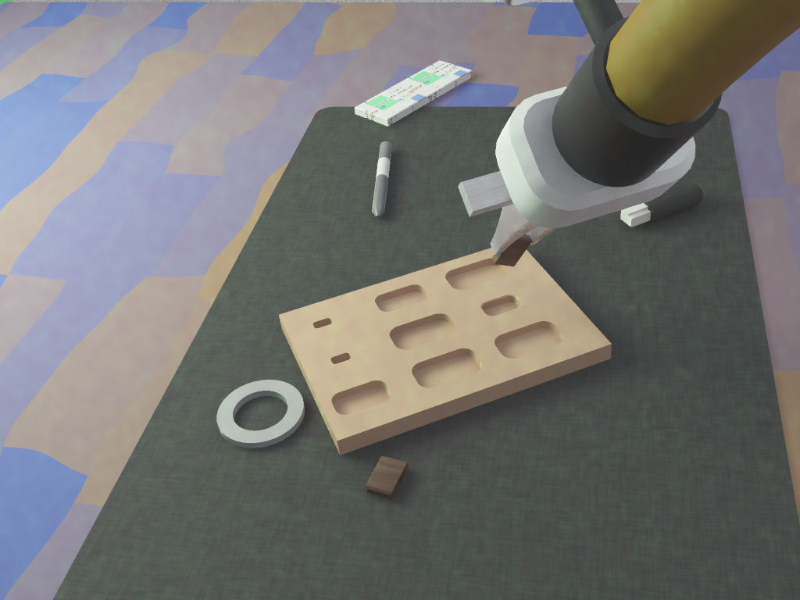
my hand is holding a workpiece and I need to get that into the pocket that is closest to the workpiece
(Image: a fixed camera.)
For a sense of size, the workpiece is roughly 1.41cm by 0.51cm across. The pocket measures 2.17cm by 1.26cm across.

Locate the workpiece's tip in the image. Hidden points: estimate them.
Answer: (502, 263)
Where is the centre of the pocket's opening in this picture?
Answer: (501, 305)
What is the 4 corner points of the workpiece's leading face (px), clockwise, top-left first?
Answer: (491, 259), (509, 262), (512, 266), (494, 264)
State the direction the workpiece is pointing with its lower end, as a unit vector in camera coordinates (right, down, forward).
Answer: [-0.43, 0.68, 0.59]
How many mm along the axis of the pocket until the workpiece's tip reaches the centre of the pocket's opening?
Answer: 27 mm
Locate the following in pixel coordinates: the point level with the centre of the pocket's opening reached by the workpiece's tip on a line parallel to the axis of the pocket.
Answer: (503, 300)
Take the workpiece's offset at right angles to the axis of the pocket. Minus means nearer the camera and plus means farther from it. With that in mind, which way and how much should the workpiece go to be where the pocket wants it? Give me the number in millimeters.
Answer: -4 mm
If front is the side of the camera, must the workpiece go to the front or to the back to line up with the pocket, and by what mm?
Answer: To the front, 4 mm.
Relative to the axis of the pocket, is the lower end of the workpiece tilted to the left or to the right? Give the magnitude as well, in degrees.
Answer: Left, 31 deg
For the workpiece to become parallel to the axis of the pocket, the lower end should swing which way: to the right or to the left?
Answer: Right
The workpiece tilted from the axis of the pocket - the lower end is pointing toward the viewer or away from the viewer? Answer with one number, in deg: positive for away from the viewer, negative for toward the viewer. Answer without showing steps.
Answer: 0
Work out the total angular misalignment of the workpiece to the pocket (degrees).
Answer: 31 deg
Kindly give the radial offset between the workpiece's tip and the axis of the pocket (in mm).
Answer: 4 mm
